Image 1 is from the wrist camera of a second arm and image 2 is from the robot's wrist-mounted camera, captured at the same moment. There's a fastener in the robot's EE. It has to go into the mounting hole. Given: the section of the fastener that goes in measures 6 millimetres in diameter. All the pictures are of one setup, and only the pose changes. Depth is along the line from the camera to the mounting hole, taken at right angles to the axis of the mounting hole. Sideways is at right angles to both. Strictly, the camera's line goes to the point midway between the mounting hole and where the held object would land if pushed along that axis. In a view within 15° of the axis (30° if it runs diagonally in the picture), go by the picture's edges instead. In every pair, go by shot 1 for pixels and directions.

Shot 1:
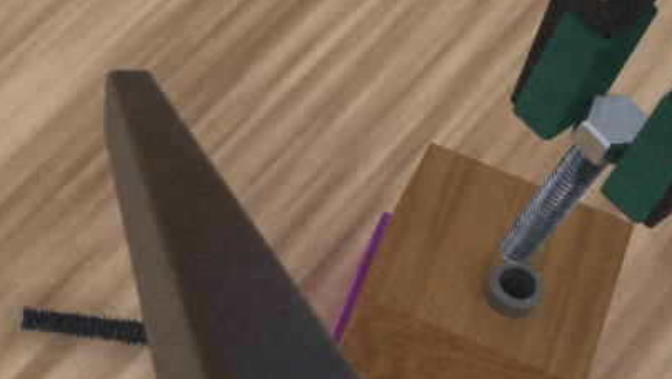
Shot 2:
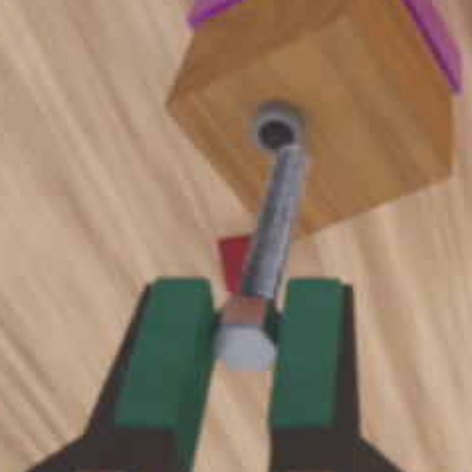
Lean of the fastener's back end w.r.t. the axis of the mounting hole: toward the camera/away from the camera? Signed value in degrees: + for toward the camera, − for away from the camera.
0.4
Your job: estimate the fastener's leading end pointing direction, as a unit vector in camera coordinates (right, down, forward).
[-0.02, 0.50, 0.87]

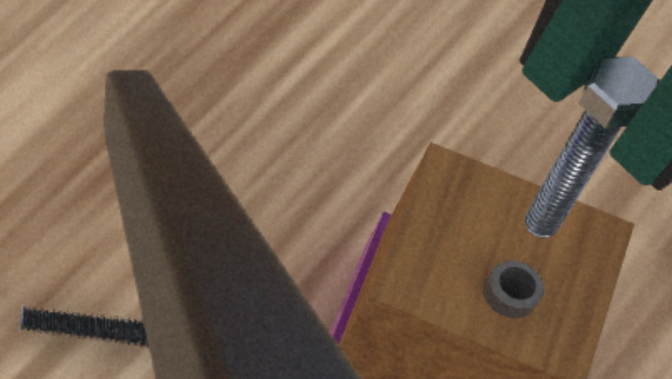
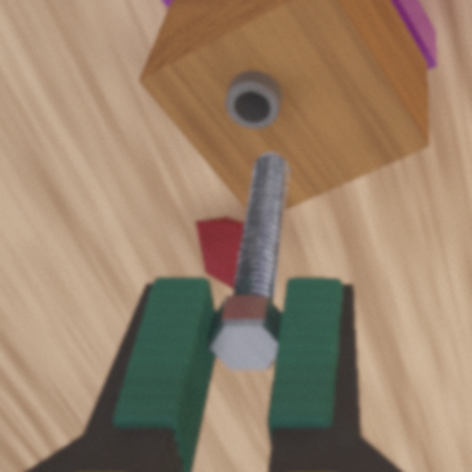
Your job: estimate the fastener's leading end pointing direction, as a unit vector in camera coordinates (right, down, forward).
[0.05, 0.52, 0.85]

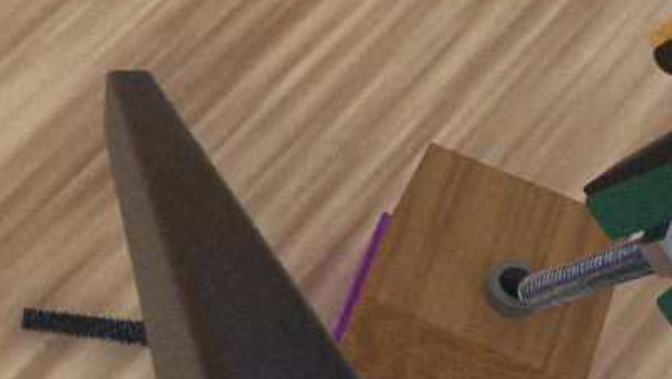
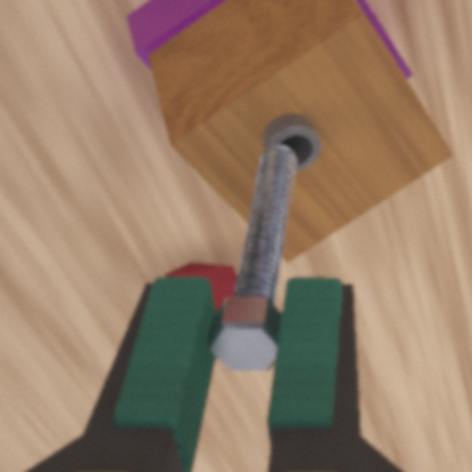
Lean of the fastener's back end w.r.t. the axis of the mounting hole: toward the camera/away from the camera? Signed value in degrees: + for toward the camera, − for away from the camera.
5.9
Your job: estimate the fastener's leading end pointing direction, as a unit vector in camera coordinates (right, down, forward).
[-0.17, 0.26, 0.95]

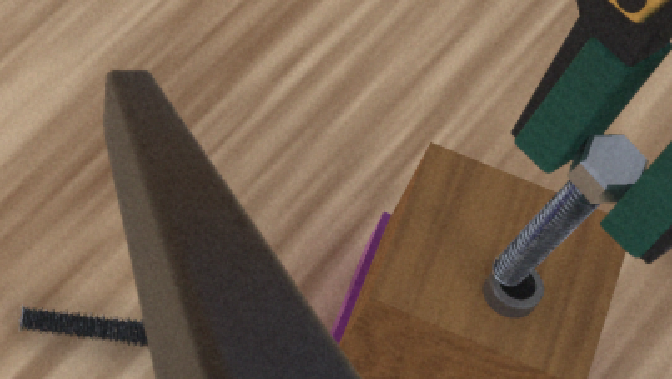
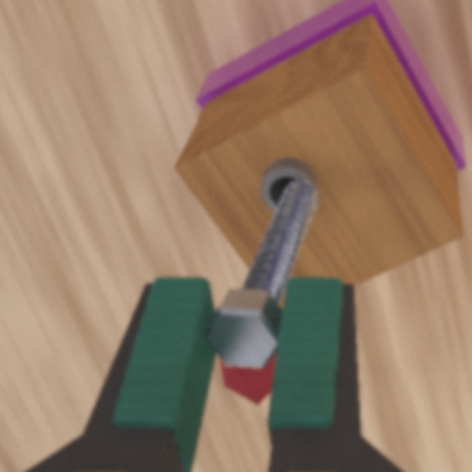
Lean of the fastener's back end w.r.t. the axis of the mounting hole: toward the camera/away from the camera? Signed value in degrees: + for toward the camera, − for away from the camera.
2.0
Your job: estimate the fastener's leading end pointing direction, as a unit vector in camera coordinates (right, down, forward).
[-0.04, 0.45, 0.89]

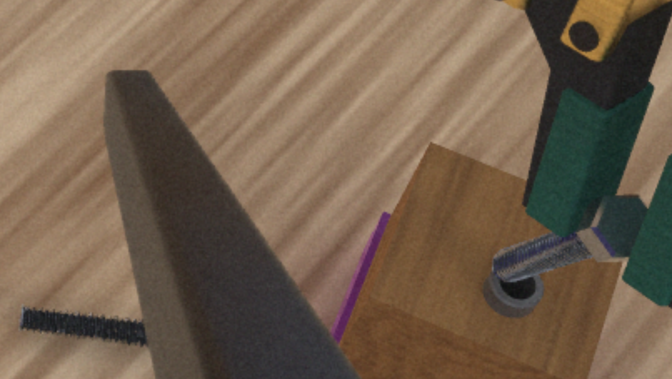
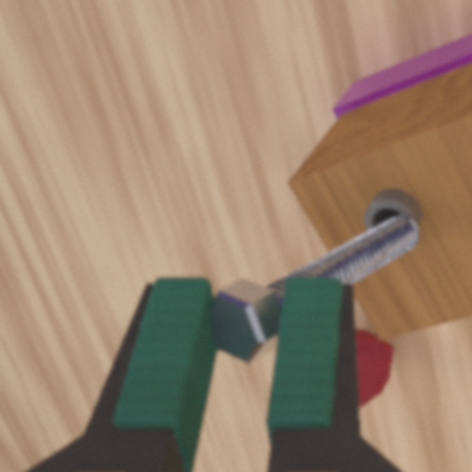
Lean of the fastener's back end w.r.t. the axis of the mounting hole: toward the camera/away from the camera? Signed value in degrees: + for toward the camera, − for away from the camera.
13.6
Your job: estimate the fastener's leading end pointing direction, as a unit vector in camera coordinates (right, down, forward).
[-0.04, 0.21, 0.98]
